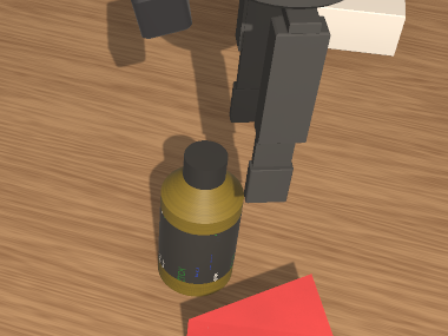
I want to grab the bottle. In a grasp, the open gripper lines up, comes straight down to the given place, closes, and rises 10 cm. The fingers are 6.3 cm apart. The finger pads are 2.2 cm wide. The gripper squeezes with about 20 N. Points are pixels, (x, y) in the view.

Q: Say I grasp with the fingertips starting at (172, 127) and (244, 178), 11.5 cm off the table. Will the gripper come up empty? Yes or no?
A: Yes
